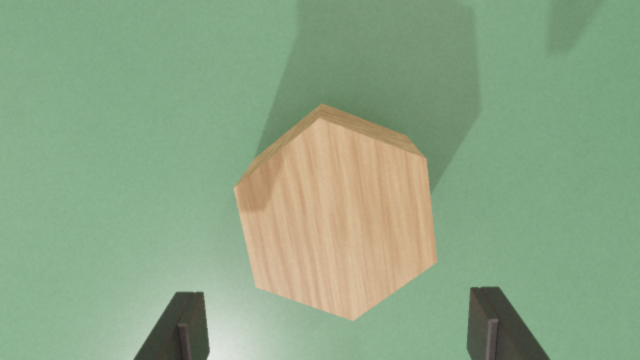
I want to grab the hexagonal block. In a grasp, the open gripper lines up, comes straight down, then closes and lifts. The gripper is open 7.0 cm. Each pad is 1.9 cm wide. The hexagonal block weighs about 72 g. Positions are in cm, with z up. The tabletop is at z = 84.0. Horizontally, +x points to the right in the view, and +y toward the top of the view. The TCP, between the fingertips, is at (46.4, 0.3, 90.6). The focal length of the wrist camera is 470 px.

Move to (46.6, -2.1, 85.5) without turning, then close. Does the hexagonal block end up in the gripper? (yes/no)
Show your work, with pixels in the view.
Open fingertips: (250, 300) and (431, 298)
Their height above the table: 1.5 cm
Way in: clear.
The fingers overlap it by 2.4 cm from their tips.
They meet a corner or a slope.
That's too steep for friction to hold.
Answer: no

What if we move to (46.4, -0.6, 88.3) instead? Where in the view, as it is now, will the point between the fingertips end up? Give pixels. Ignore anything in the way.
(335, 301)
